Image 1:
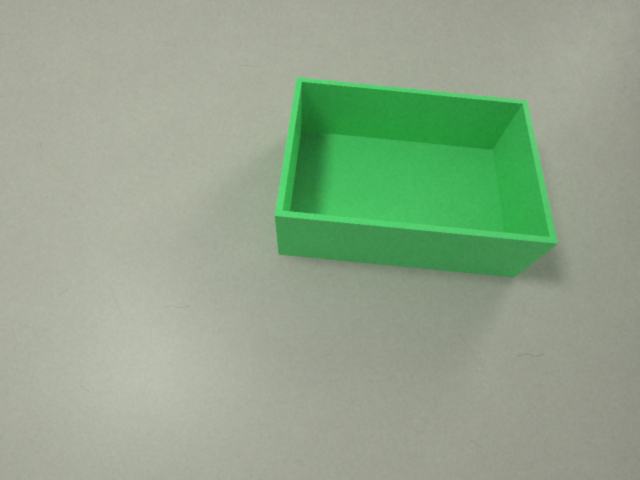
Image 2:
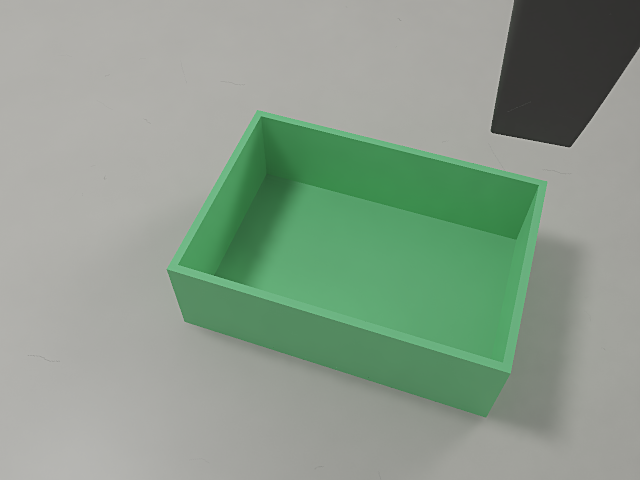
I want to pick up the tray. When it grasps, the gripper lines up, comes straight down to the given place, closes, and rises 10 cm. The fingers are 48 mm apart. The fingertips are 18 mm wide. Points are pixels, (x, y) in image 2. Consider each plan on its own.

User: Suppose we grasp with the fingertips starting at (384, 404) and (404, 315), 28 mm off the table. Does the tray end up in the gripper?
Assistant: Yes.

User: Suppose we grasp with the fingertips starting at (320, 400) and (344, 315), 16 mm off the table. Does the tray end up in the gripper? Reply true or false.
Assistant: true

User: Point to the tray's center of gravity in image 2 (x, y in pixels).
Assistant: (362, 260)

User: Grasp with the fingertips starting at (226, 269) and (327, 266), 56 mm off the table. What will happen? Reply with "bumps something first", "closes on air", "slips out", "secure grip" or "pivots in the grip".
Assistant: closes on air

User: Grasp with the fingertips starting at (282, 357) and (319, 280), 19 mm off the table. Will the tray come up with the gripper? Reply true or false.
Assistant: true

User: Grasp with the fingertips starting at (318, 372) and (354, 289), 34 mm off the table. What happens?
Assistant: It's held firmly, and lifts cleanly.

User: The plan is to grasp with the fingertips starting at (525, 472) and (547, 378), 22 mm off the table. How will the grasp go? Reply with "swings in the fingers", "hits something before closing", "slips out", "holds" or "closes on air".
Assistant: closes on air

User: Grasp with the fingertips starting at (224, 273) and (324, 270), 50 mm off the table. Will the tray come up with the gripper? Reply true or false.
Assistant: false

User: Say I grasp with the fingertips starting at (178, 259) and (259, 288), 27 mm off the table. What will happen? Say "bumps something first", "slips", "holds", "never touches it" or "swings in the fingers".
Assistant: holds

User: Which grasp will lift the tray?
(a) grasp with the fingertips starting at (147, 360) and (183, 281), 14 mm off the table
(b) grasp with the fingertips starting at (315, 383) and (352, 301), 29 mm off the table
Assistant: (b)
